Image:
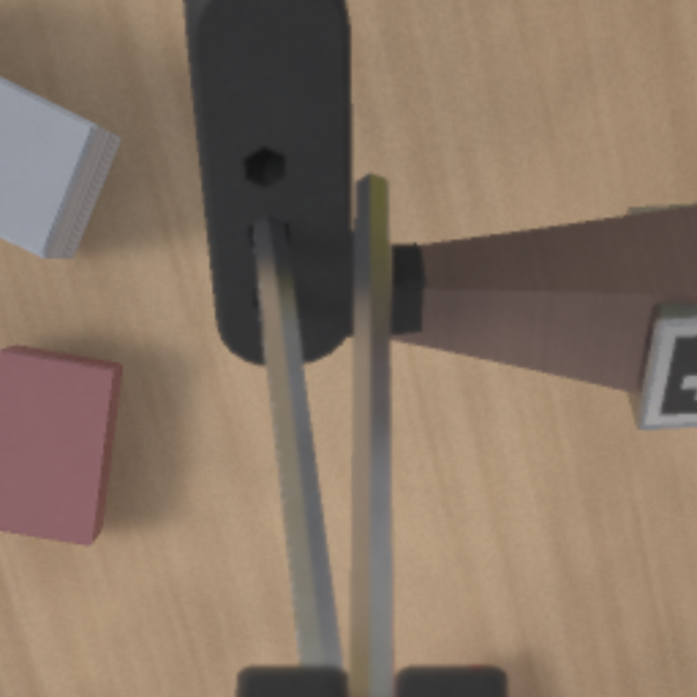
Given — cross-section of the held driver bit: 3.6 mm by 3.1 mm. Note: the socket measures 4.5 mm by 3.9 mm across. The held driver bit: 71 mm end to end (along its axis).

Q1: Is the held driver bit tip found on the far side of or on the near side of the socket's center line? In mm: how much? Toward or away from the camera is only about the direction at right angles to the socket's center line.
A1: Far side, 3 mm

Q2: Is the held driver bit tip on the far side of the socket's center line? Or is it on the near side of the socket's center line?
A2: Far side
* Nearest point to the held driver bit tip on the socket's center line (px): (266, 178)

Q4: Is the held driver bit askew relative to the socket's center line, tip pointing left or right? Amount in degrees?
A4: Right, 7 degrees
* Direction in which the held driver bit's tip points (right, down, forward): [0.01, -0.82, 0.57]
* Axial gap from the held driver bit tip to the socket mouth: 2 mm

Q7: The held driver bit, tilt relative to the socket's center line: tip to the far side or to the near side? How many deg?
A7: Far side, 1 degree

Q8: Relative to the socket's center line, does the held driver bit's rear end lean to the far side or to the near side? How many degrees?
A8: Near side, 1 degree
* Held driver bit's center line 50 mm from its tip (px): (372, 588)
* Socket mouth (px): (265, 167)
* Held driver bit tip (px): (372, 187)
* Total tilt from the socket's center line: 7 degrees
